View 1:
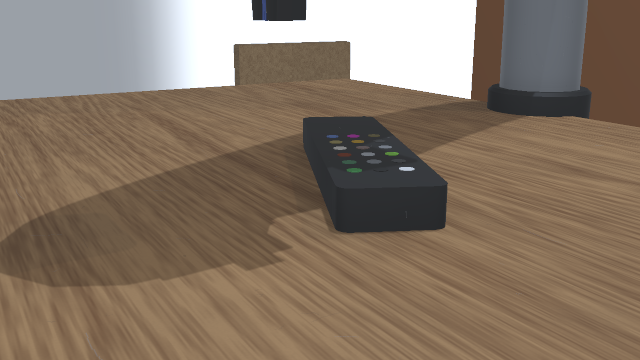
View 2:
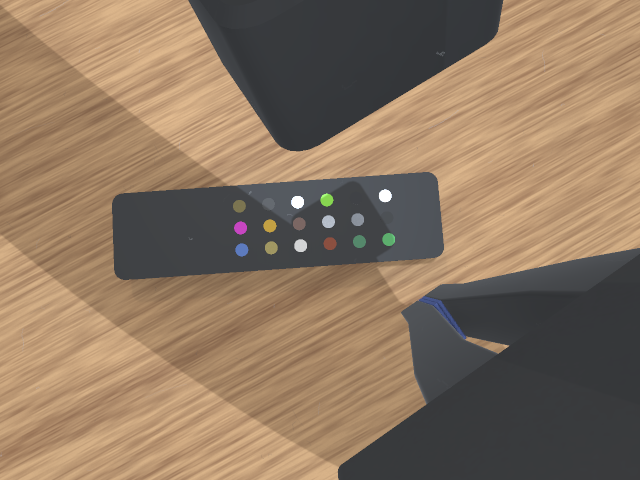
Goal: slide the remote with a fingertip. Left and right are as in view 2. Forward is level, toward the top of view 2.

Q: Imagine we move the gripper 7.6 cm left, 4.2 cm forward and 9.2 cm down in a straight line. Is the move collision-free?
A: No.
